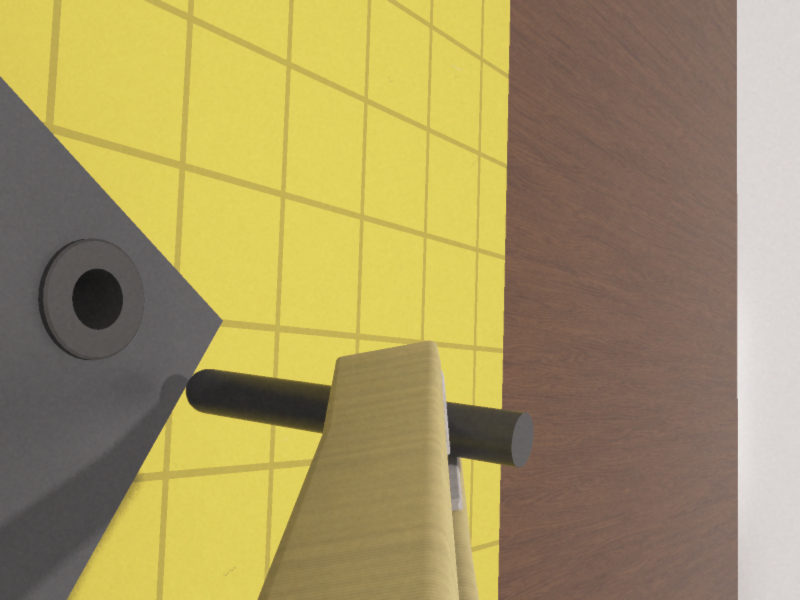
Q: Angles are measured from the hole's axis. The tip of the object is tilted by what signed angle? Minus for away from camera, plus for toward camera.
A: +3°
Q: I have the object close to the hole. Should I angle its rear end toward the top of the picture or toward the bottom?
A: Top
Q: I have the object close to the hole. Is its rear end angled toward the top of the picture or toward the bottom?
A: Bottom
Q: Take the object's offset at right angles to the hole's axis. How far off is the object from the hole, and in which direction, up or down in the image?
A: 14 mm down
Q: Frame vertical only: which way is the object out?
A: Toward the bottom
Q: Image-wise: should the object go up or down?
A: Up
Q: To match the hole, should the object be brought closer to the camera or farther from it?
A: Closer
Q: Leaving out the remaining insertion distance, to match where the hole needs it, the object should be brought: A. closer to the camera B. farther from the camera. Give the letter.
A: A
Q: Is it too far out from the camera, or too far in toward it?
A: Too far out from the camera, 16 mm.
